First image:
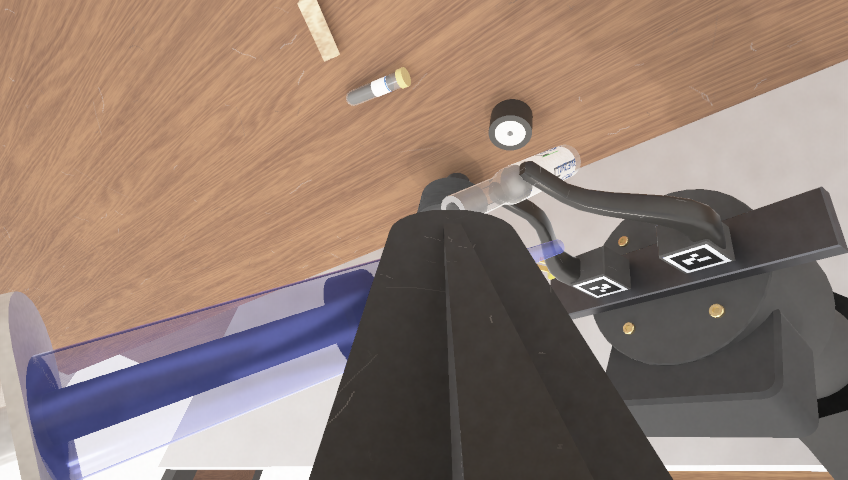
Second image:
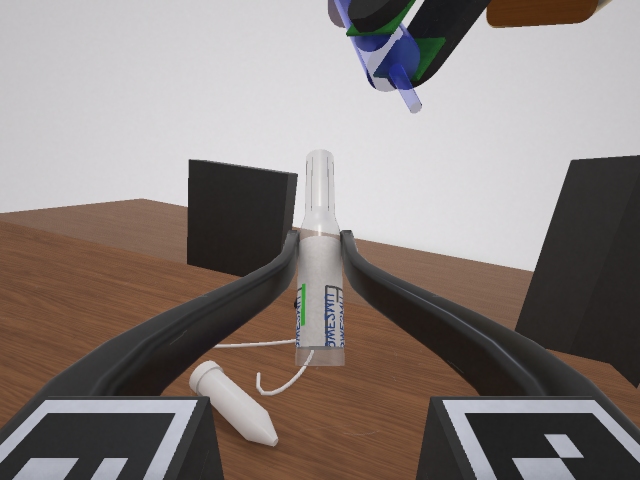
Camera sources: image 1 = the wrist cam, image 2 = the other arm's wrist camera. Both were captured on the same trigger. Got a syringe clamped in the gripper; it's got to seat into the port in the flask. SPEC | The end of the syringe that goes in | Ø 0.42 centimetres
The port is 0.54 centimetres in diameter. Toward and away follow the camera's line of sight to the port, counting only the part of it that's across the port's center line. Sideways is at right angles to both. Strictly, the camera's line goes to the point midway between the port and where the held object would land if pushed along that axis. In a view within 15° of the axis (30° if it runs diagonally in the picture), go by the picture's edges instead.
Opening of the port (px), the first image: (453, 211)
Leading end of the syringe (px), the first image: (558, 246)
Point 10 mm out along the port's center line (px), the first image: (428, 222)
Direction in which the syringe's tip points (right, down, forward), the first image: [0.83, -0.23, 0.50]
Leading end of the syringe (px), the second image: (415, 107)
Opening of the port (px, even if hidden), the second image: (320, 158)
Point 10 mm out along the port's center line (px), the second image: (320, 135)
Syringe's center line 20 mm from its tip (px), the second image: (395, 70)
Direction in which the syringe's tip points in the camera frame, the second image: [0.14, 0.82, -0.55]
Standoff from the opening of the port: 1 mm
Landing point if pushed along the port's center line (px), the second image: (416, 109)
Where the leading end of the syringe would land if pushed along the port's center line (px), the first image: (559, 245)

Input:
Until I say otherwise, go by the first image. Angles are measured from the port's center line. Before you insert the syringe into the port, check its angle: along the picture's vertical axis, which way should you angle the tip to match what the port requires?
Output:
Up

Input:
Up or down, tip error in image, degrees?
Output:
Down 10°

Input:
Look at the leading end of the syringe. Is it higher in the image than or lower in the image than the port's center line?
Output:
Lower

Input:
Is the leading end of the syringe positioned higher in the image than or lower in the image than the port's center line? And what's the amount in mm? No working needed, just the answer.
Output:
21 mm lower

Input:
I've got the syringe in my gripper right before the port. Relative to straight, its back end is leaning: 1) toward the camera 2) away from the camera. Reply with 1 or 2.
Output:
2

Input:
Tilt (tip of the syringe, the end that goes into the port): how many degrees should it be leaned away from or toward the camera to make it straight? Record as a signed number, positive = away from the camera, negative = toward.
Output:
8°

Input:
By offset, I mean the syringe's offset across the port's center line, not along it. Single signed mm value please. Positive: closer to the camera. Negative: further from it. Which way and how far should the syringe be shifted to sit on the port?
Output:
-26

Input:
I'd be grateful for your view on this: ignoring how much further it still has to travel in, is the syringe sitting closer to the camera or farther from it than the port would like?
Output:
closer
